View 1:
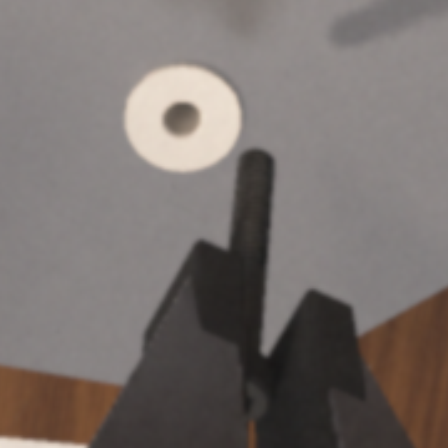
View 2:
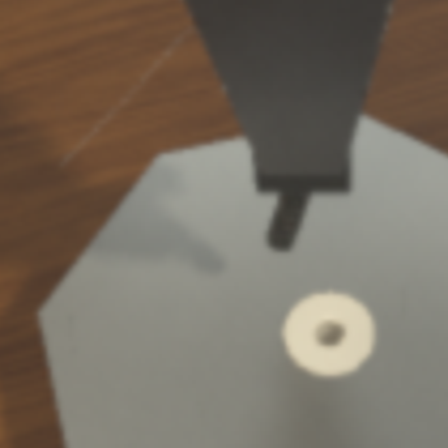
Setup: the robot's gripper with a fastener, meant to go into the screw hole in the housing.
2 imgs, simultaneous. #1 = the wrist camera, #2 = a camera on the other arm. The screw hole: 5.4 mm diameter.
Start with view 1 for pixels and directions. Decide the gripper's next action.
Tilt the fastener's tail end 7 degrees right and 11 degrees closer to the camera, pivoting on its leading end. Shift the fastener 9.6 mm left and 4.2 mm farther from the camera. Then slide it straight in.
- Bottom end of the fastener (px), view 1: [256, 162]
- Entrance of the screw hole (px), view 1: [183, 120]
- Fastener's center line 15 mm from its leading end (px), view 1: [248, 249]
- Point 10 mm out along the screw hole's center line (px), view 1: [182, 156]
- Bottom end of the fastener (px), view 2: [279, 240]
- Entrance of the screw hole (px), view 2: [329, 332]
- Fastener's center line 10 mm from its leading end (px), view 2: [291, 206]
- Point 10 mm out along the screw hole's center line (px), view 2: [329, 303]
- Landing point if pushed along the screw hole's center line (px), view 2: [284, 301]
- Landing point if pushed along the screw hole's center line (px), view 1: [249, 90]
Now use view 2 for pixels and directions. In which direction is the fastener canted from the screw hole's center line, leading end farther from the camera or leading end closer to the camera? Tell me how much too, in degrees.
1 degree farther
